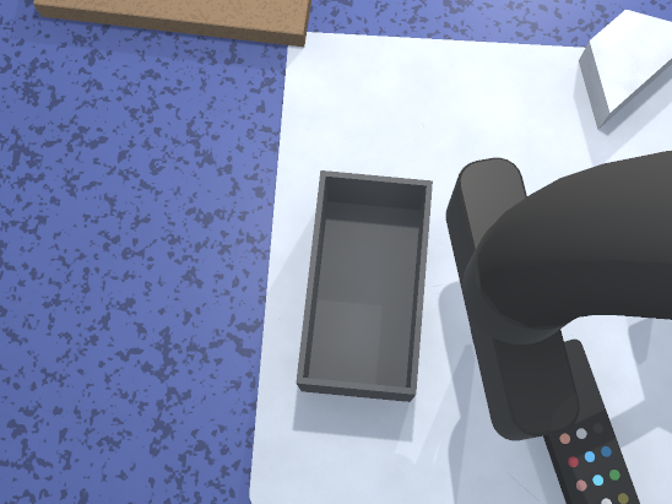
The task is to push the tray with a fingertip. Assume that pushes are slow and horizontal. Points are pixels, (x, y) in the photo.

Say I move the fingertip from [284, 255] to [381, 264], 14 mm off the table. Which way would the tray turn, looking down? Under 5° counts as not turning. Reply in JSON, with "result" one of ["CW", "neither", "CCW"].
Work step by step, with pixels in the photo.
In the photo, it goes mostly right.
The center of mass is at [365, 289].
The push's line passes above the center of mass.
Pushing right, above the center of mass, turns it clockwise.
Answer: {"result": "CW"}
